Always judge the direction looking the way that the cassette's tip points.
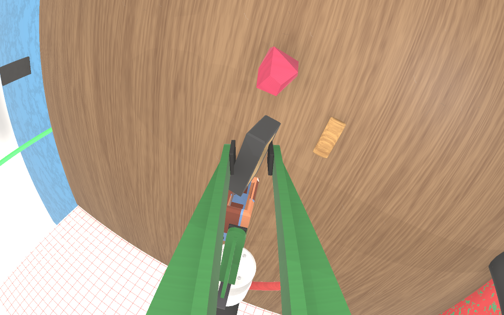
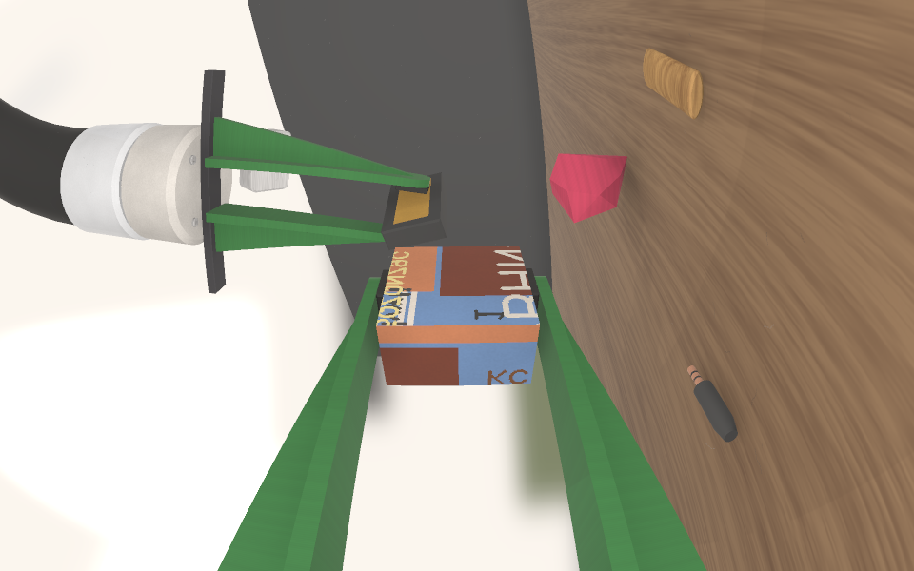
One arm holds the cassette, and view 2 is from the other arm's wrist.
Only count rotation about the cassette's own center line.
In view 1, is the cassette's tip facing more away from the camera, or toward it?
away

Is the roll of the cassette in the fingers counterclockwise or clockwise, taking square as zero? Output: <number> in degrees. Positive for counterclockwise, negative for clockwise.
-24
